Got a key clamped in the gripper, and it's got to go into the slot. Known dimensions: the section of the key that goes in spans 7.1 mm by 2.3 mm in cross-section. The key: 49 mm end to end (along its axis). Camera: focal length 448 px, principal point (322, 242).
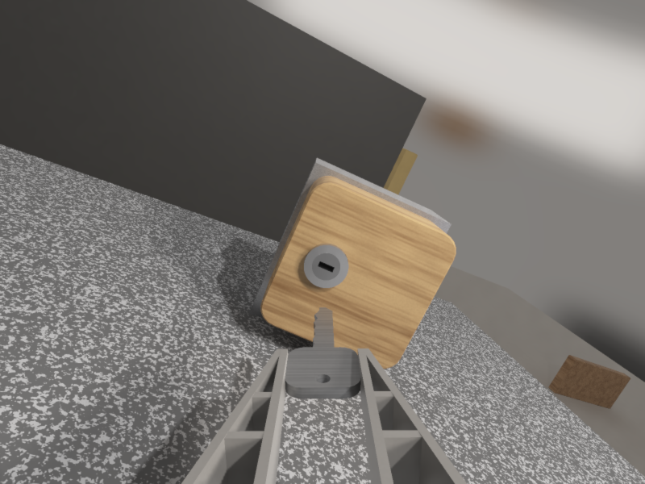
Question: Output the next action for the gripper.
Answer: Tilt the key's tail end 3° to the near side, pivoting on its tip. Turn it 25° clockwise, as seen from its tail end. Move the key 0.17 cm right and 0.34 cm to the near side. Then slide it straight in.

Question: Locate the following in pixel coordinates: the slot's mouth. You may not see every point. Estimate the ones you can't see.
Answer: (326, 266)

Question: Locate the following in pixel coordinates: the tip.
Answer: (322, 310)

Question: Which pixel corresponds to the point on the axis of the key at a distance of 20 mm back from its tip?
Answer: (322, 337)

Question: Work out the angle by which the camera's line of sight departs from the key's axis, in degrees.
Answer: 26

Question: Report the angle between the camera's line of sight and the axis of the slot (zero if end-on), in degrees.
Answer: 17

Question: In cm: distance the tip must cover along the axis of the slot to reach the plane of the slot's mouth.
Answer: 4.34 cm

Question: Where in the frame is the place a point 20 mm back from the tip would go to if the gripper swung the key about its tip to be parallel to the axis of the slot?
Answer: (322, 334)

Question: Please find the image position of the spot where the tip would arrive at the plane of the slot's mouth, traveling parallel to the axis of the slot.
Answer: (322, 273)
